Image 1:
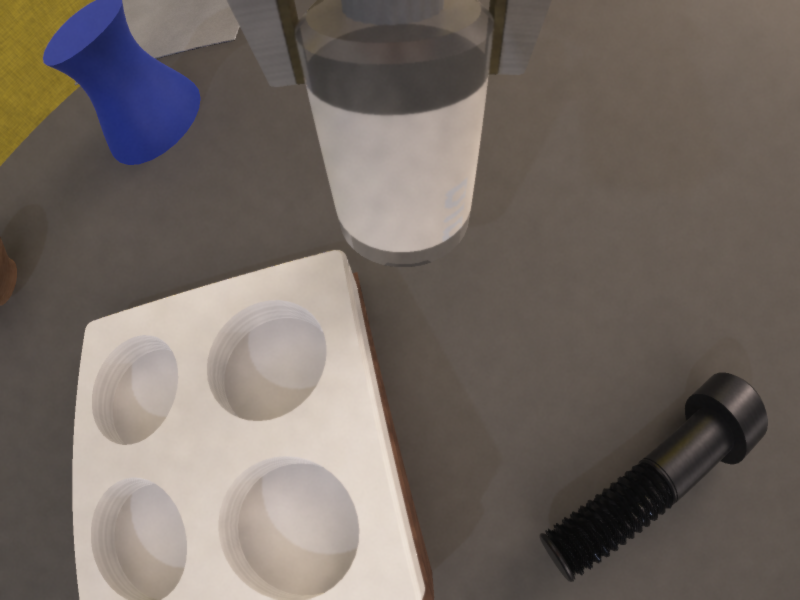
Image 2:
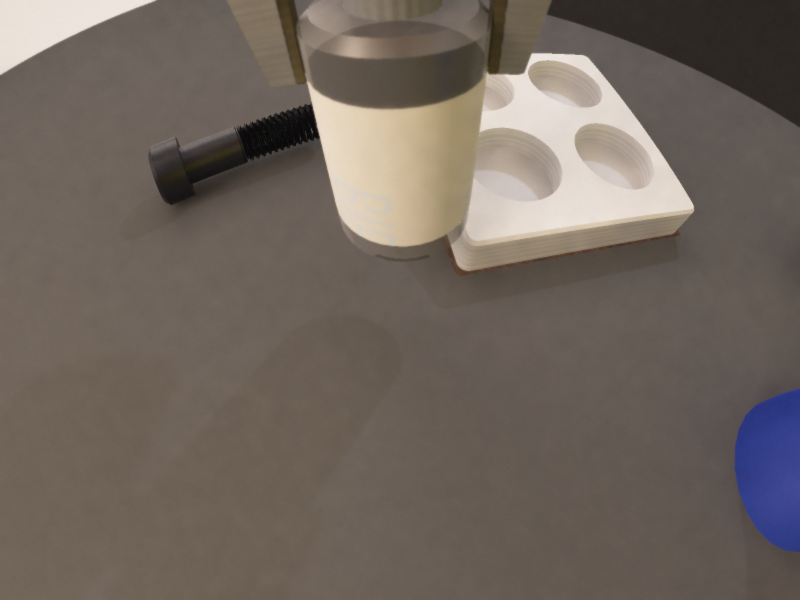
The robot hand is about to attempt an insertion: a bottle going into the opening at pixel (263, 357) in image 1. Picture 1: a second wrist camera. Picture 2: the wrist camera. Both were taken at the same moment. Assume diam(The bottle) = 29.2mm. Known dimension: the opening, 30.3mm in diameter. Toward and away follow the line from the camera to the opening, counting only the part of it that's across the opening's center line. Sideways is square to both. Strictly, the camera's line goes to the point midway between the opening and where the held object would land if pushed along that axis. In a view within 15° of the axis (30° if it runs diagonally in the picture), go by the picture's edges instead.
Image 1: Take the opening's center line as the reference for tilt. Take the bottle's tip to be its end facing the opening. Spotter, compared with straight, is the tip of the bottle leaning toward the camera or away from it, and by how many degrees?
Away from the camera, 4°
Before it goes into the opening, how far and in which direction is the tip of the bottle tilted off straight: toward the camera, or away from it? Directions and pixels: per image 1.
4° away from the camera
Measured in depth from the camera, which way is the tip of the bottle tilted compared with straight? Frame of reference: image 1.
Away from the camera
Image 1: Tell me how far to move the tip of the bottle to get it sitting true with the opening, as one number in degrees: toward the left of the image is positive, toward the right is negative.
-2°
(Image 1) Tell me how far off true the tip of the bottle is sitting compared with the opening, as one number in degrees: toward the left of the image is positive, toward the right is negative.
2°
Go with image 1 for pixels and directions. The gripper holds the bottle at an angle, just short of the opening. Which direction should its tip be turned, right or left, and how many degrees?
Right, 2 degrees
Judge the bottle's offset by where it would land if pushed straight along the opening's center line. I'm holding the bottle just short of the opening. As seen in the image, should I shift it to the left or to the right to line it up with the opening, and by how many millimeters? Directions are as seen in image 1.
To the left, 42.5 mm
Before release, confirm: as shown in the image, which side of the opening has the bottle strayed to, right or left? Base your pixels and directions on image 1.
Right
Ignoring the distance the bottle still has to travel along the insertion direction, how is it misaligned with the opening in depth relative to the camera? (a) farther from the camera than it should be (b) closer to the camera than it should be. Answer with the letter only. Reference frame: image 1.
a
